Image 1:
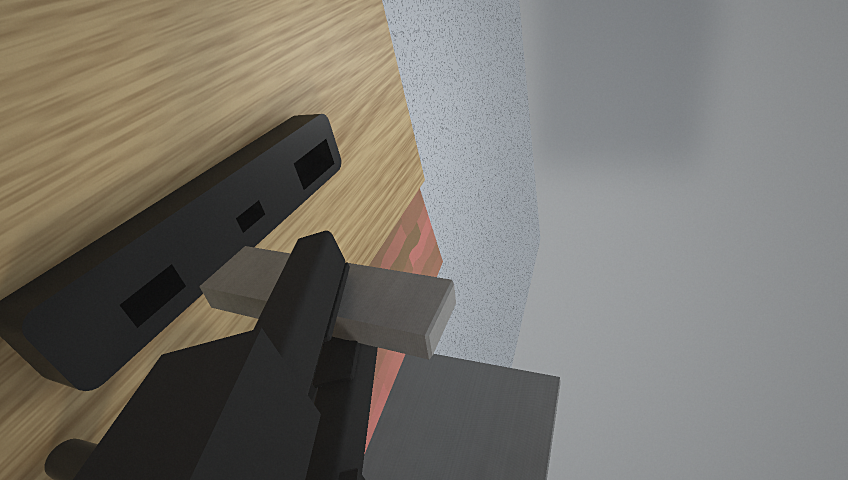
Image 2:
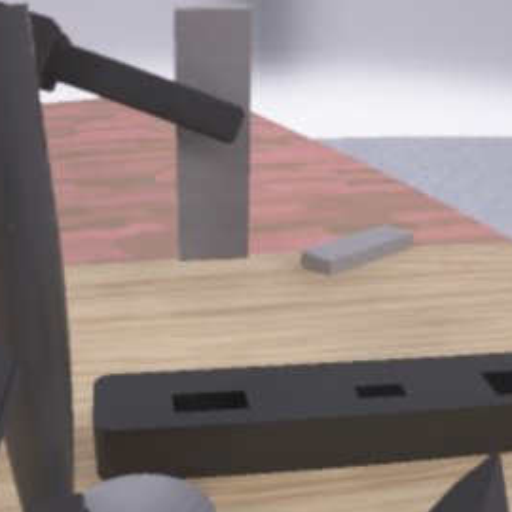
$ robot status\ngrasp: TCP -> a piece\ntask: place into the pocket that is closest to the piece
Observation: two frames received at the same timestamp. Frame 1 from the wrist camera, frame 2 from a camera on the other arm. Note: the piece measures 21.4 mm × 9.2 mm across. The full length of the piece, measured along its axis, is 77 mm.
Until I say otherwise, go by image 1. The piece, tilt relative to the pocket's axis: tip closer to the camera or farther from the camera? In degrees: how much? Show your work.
If it were straight, the piece would be seen about 42° from end-on
It's seen about 45° from end-on
Its rear end leans 45 - 42 = 3° farther from the camera, so its tip points closer to the camera
Answer: 3° closer

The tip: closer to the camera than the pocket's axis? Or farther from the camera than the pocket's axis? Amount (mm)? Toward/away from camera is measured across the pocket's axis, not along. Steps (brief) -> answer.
Image 1: tip at (227, 275), pocket at (155, 295)
Image 2: tip at (211, 255), pocket at (210, 401)
Let g be the gap along the axis, d the offset away from image 1's camera, and s the offset downward in image 1
s ≈ -10.8 mm
In image 1 it looks 18.4 mm out along the axis: 0.58 g + 0.81 d + 0.04 s = 18.4
In image 2 it looks 45.6 mm out along the axis: 0.87 g - 0.34 d - 0.37 s = 45.6
Solving: g = 44.5 mm, d = -8.6 mm
Answer: 8.6 mm closer

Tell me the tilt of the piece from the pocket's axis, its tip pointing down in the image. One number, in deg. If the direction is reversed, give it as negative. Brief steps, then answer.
Tip at (227, 275)
50 mm back along its center line: (356, 301)
If it were straight, that would be at (353, 292)
The difference has a component of 7.9 px down in the image
At about 3.48 px/mm, that's 7.9 / 3.48 = 2.3 mm
Its rear end leans asin(2.3 / 50) = 3° that way, so its tip points up in the image
Answer: -3

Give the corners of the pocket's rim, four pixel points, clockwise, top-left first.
(119, 305), (171, 263), (186, 286), (137, 328)

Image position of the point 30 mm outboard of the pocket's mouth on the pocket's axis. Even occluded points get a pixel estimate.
(210, 304)

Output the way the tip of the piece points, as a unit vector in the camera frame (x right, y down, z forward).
[-0.92, -0.12, 0.36]

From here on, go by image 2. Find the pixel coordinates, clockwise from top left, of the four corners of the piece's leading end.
(179, 251), (241, 249), (245, 258), (181, 261)

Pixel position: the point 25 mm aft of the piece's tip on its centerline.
(212, 179)

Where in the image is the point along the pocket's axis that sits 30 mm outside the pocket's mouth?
(210, 315)

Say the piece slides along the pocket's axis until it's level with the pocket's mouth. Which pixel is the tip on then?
(212, 380)

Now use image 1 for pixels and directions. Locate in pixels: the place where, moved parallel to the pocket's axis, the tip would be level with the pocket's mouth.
(140, 263)
